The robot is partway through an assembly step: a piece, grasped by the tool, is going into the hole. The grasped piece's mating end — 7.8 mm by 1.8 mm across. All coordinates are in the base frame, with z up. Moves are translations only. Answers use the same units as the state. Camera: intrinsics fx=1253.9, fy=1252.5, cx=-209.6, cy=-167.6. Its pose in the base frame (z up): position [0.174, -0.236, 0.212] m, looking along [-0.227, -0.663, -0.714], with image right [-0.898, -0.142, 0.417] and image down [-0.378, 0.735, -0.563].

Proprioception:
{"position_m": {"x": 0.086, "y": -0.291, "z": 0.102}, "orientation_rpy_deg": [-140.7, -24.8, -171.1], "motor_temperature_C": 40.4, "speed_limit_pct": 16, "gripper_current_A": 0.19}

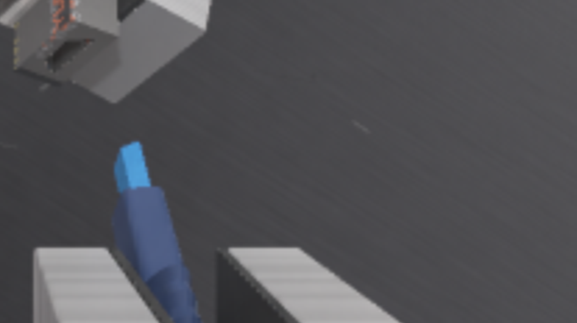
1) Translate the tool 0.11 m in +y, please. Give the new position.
{"x": 0.086, "y": -0.181, "z": 0.102}
